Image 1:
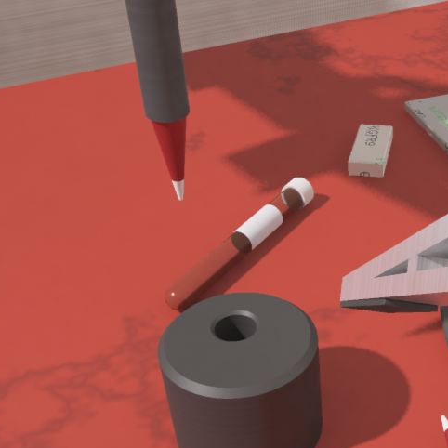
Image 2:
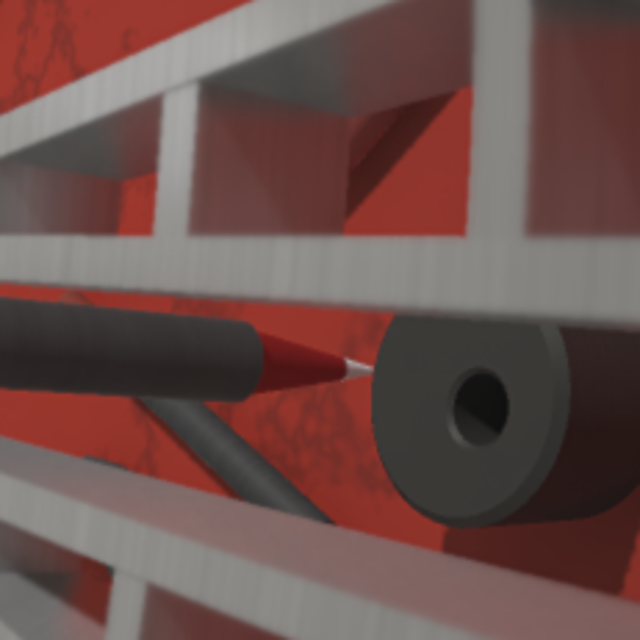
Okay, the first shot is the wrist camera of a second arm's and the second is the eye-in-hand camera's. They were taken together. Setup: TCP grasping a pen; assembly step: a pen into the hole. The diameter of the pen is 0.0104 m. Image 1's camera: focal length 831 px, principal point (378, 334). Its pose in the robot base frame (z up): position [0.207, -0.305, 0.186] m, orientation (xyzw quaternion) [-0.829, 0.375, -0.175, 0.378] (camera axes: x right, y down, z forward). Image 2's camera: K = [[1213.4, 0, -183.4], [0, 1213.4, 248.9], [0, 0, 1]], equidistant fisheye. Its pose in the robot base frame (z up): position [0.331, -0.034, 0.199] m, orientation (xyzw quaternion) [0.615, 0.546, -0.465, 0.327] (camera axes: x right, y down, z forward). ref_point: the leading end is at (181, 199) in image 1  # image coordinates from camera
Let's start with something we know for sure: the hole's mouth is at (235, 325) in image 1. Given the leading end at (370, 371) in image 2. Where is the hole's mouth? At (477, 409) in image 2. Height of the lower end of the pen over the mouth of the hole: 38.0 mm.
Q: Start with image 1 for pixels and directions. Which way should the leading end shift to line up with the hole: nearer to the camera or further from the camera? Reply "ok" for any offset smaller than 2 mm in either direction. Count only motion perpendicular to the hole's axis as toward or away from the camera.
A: Nearer
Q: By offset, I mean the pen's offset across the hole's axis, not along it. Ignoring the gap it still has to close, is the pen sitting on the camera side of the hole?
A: No
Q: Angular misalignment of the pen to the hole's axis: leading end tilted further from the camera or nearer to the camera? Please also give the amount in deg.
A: 1.8 degrees further
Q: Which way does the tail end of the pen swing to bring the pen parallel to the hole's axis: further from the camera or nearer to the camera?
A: Further
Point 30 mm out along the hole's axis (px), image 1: (222, 235)
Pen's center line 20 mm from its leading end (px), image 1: (169, 127)
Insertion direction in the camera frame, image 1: [-0.01, 0.76, 0.65]
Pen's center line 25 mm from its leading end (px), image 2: (231, 361)
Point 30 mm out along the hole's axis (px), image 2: (355, 404)
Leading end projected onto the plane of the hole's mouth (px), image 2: (527, 381)
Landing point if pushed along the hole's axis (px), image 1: (200, 314)
